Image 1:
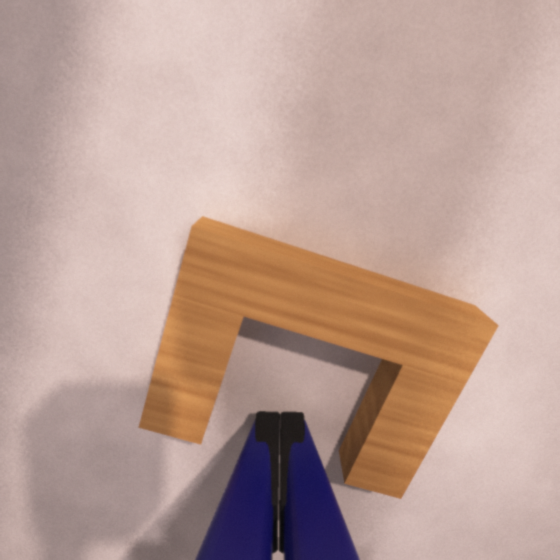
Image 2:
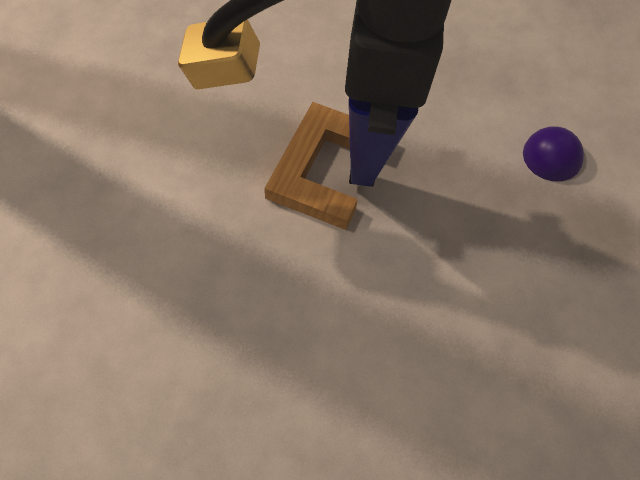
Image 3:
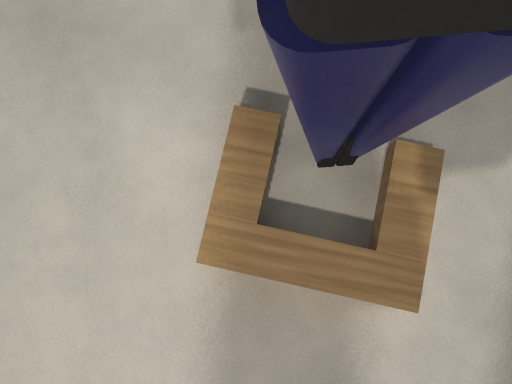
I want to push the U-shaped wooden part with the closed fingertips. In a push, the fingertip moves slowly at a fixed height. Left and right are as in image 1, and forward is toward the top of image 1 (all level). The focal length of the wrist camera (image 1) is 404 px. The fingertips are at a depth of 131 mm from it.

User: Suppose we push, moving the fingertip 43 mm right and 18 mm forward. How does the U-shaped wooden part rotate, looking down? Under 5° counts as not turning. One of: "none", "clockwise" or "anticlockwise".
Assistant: anticlockwise

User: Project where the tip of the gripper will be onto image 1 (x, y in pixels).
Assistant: (419, 385)

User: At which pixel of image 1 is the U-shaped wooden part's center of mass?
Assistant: (314, 349)
